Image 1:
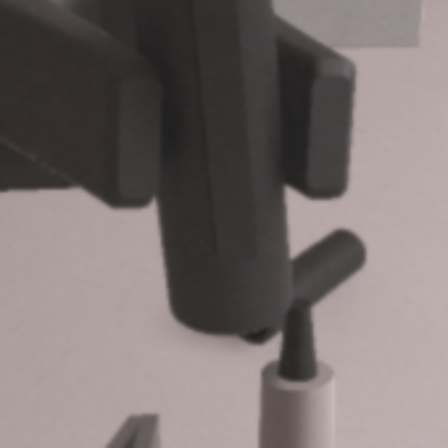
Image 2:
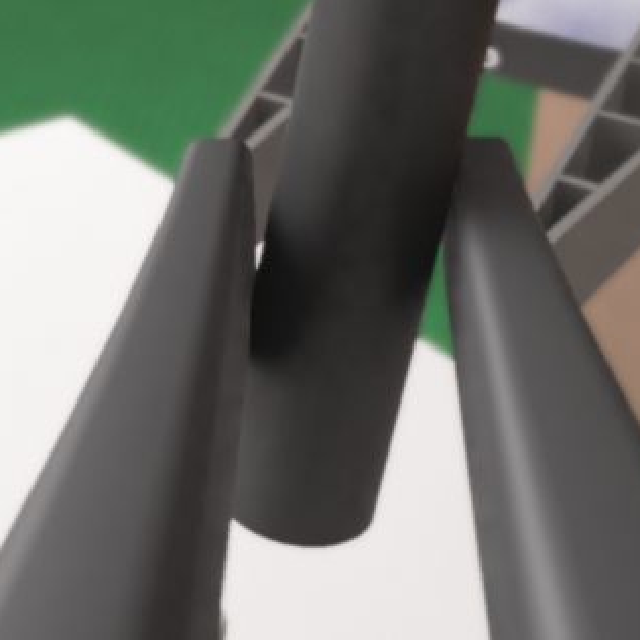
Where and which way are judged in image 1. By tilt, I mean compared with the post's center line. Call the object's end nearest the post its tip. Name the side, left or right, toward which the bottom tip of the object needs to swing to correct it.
left

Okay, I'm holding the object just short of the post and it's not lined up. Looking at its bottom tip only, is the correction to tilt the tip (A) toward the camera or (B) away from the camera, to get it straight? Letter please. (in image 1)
A

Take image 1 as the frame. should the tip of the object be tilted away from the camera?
no

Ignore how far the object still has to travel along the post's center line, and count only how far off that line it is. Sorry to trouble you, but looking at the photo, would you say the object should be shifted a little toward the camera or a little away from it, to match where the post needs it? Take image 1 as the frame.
away

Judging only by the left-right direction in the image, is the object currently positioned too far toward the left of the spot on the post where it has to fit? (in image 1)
Yes
